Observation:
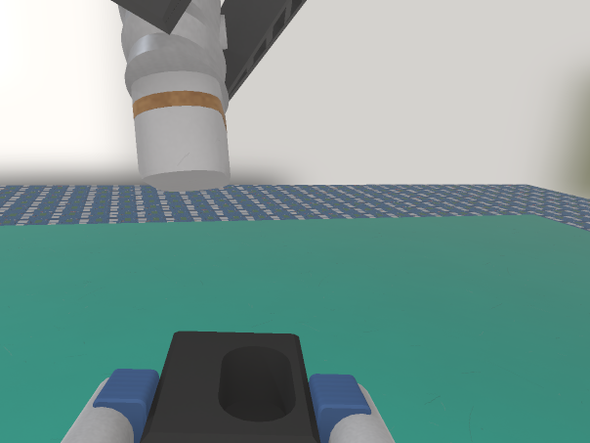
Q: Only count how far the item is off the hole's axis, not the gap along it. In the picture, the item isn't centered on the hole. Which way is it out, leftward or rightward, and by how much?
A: Leftward, 13.9 mm
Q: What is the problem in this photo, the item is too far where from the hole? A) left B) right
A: A
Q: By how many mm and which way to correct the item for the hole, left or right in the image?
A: 13.9 mm right
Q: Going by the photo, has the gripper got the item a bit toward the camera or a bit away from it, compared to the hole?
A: A bit away from the camera, 0.9 mm.
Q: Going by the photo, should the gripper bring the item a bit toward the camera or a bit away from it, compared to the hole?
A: A bit toward the camera, 0.9 mm.
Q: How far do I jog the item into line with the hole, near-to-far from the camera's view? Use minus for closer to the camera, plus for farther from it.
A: -0.9 mm
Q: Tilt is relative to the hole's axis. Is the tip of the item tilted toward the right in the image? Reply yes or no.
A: yes
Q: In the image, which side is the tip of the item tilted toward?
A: Right
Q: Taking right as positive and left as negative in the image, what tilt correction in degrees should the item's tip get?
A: -6°
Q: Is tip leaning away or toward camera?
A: toward
